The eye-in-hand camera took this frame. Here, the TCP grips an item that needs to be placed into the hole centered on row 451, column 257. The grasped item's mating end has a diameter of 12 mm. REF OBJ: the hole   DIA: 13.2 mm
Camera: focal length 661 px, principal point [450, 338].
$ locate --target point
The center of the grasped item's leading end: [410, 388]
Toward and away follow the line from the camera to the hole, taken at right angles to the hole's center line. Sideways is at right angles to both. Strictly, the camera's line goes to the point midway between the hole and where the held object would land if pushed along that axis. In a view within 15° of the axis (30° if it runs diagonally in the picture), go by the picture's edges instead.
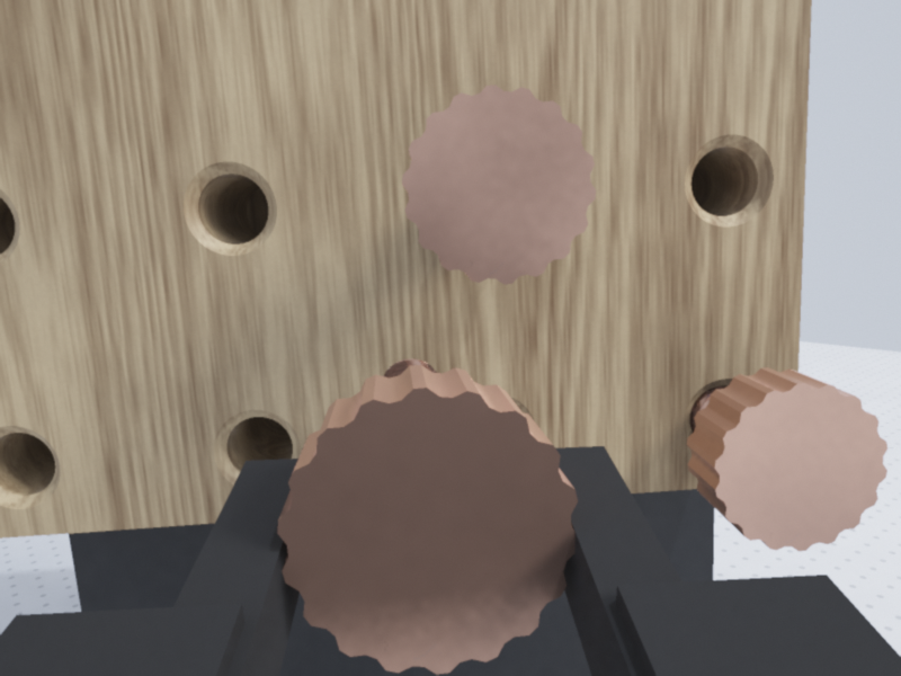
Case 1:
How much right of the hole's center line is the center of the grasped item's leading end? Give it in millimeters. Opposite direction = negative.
+21.9
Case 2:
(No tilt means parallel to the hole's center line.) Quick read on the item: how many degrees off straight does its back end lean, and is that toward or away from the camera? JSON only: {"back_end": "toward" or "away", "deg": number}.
{"back_end": "toward", "deg": 3}
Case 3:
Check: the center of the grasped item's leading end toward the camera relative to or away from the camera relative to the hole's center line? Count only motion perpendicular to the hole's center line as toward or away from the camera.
toward
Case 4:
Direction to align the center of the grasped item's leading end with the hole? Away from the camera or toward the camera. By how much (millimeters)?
away, 25.3 mm
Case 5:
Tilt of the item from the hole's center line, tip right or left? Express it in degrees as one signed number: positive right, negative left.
-2
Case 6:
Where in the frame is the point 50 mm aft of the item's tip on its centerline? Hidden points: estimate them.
[424, 481]
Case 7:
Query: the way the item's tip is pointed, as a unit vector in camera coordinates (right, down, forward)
[-0.09, -0.14, 0.99]
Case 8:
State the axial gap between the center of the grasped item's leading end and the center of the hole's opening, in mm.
3.9 mm
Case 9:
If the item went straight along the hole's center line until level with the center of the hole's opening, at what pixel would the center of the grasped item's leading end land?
[411, 383]
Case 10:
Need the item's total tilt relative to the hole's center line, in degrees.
3 degrees
